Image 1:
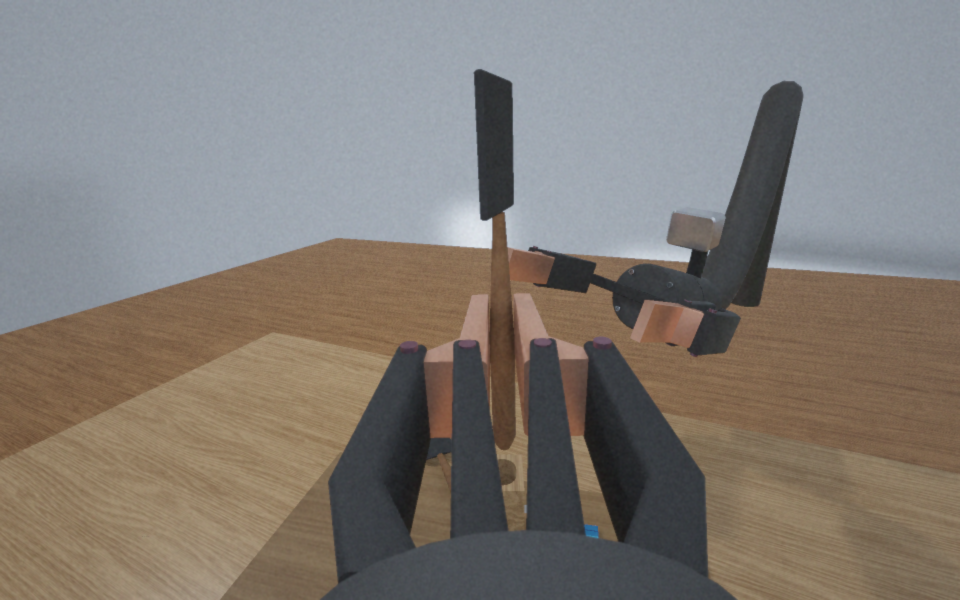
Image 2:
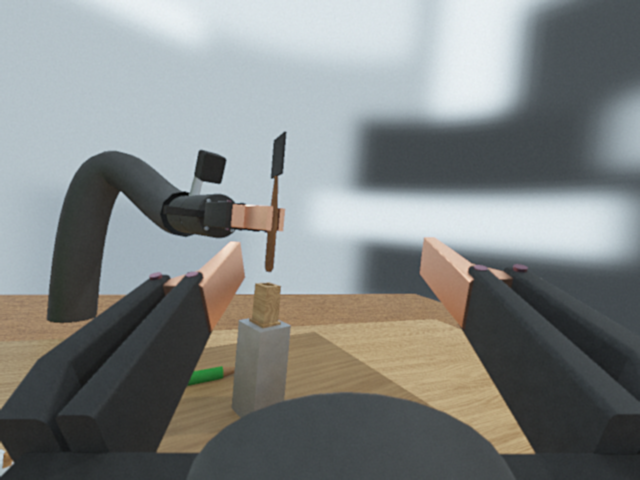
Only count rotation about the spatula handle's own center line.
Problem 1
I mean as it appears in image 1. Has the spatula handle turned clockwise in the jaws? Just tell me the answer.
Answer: Yes
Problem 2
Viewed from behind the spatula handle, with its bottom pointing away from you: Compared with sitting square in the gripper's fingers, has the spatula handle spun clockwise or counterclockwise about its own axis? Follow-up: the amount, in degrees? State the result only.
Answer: Clockwise, 17.8 degrees
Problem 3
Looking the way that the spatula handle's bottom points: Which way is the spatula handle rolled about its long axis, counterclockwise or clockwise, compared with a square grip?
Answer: Clockwise
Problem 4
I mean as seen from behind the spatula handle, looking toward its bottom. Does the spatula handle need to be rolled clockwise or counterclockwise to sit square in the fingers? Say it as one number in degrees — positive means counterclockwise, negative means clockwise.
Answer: 17.8
